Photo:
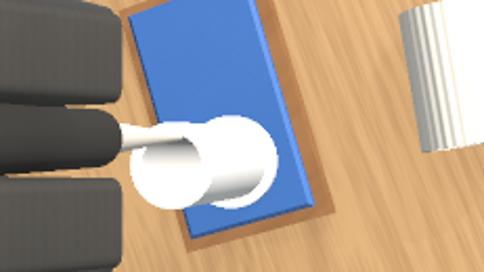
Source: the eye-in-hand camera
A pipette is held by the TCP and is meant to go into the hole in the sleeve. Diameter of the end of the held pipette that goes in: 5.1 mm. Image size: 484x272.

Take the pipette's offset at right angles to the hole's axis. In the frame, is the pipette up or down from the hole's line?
It's up from the line in the frame.
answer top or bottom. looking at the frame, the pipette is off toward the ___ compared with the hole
top
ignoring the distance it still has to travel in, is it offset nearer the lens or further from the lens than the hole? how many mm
nearer the lens, 4.2 mm
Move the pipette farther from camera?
Yes
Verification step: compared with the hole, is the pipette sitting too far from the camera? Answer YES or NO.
NO
